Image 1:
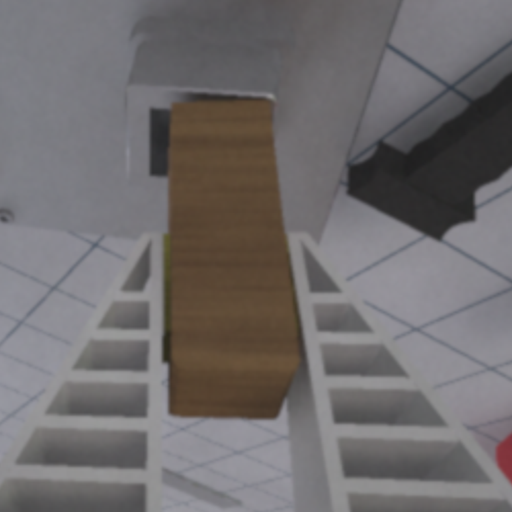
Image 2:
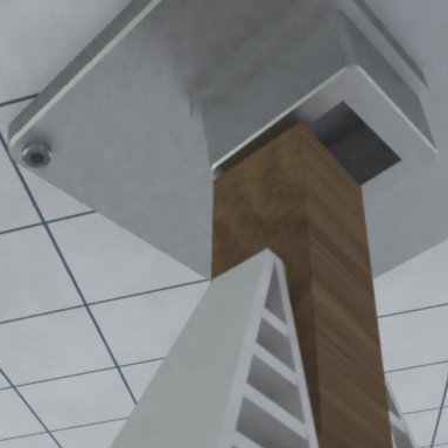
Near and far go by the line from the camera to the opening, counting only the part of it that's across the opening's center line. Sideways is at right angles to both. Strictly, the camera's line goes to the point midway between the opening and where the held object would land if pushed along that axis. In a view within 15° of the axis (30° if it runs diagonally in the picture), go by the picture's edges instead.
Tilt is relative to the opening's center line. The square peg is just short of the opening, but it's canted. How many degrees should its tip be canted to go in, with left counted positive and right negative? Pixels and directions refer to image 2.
+6.1°

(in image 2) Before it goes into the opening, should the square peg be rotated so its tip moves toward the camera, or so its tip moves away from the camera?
It should be rotated so its tip moves toward the camera.

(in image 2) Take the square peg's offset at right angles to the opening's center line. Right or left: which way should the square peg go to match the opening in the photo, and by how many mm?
Right, 7 mm
